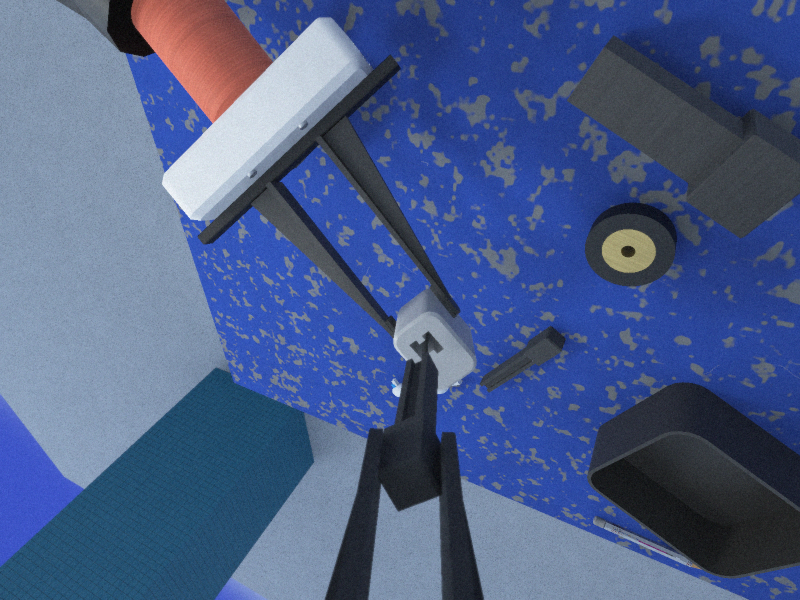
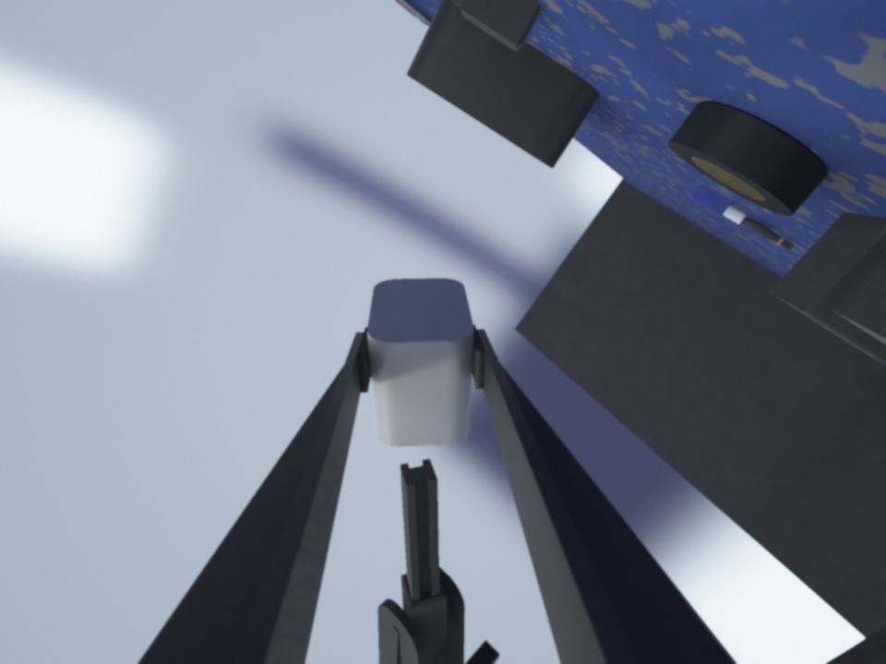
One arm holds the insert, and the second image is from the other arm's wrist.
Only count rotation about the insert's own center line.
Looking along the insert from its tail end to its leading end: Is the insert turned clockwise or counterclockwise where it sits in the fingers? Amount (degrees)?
29° counterclockwise
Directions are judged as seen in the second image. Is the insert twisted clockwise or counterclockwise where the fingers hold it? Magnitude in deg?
29° clockwise
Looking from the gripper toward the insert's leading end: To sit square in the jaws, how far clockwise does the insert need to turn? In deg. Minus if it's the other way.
29
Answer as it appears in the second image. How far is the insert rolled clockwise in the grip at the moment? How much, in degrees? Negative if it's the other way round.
29
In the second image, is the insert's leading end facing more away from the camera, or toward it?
toward
